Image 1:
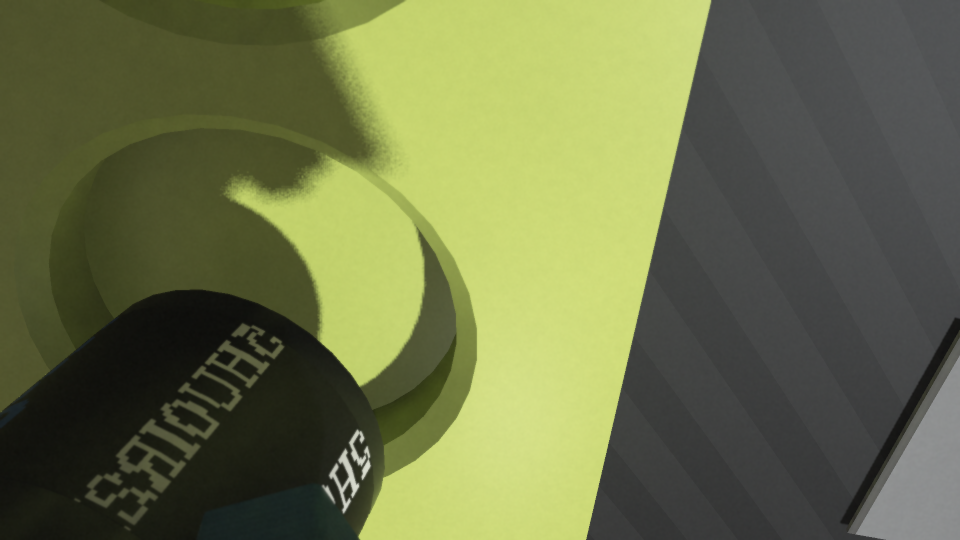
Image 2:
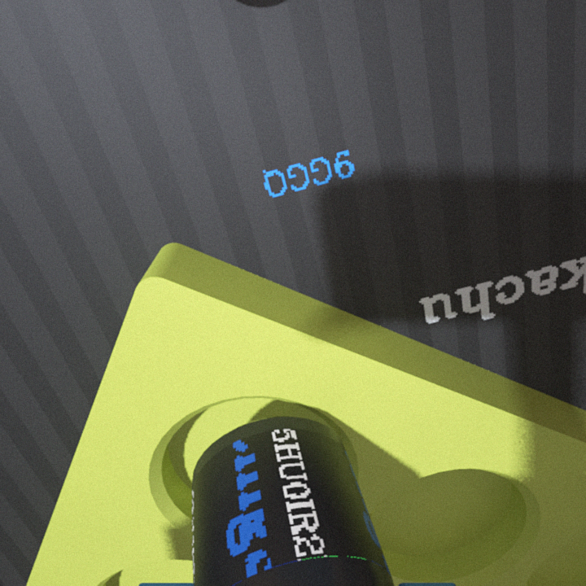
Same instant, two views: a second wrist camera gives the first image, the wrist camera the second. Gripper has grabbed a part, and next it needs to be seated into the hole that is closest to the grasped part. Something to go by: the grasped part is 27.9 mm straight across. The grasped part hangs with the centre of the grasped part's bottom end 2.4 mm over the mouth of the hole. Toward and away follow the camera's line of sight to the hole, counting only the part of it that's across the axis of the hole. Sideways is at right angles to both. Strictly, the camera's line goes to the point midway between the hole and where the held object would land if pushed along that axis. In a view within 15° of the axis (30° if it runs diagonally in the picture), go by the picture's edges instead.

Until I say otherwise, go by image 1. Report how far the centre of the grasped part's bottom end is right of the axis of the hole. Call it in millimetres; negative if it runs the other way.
+3.2

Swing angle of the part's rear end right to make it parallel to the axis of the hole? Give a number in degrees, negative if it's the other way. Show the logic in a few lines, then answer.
Leading end at (246, 414)
10 mm back along its center line: (186, 489)
If it were straight, that would be at (208, 499)
The difference has a component of 24.1 px left
At about 12.63 px/mm, that's 24.1 / 12.63 = 1.9 mm
Its rear end leans asin(1.9 / 10) = 11° that way, so its leading end points right
Final answer: +11

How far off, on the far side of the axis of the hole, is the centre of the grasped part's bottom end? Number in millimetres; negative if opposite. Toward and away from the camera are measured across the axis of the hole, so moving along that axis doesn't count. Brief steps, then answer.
Image 1: leading end at (246, 414), hole at (246, 331)
Image 2: leading end at (269, 462), hole at (255, 480)
Let g be the gap along the axis, d the offset away from image 1's camera, and s the offset to the right in image 1
s ≈ 3.2 mm
In image 1 it looks 6.7 mm out along the axis: 0.66 g + 0.75 d - 0.02 s = 6.7
In image 2 it looks -3.1 mm out along the axis: 0.73 g - 0.48 d - 0.48 s = -3.1
Solving: g = 2.4 mm, d = 6.9 mm
Final answer: +6.9
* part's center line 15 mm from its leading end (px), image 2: (284, 542)
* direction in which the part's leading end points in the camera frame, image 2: [-0.20, -0.52, 0.83]
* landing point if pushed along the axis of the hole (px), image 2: (269, 452)
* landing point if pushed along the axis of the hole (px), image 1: (254, 396)

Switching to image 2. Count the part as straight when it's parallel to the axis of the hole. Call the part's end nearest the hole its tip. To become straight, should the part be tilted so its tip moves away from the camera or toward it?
It should be tilted so its tip moves away from the camera.

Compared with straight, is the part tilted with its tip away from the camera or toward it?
It's tilted with its tip toward the camera.
